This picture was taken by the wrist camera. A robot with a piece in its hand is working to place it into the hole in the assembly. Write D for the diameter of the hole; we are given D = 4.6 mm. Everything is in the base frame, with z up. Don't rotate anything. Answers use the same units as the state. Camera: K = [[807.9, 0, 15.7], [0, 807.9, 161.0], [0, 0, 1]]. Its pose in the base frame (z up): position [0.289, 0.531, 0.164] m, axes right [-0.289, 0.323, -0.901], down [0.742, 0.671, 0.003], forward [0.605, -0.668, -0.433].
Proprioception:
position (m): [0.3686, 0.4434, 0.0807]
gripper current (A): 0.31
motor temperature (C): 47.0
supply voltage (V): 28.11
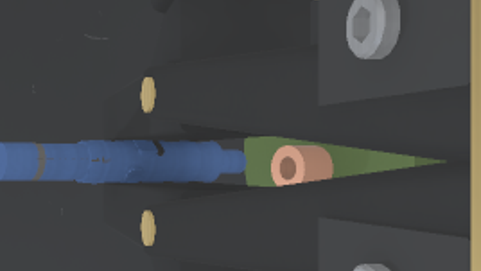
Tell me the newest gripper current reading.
0.31 A
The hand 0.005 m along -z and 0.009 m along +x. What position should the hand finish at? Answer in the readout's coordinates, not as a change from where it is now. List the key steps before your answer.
Now at [0.3686, 0.4434, 0.0807]
Move by [0.0090, 0.0000, -0.0050]
x: 0.3686 + 0.0090 = 0.3776
y: 0.4434 + 0.0000 = 0.4434
z: 0.0807 - 0.0050 = 0.0757
So: [0.3776, 0.4434, 0.0757]
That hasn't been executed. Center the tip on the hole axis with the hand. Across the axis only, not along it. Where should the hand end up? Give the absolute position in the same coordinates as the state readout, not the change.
[0.3747, 0.4387, 0.0807]
